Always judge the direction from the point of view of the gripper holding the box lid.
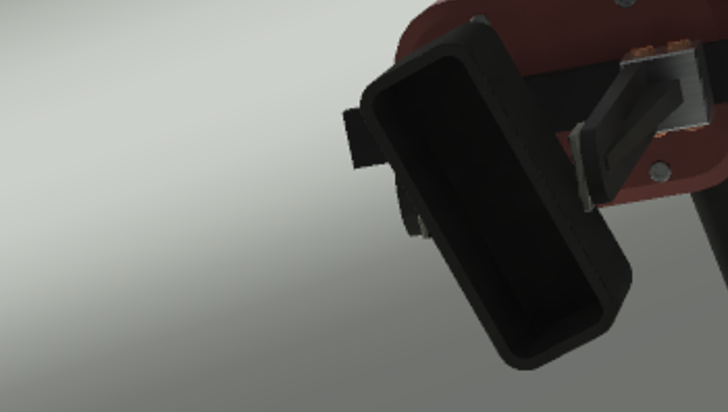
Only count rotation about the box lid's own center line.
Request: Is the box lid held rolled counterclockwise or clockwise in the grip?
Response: clockwise

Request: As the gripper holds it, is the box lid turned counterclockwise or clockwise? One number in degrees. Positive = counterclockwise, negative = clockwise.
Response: -18
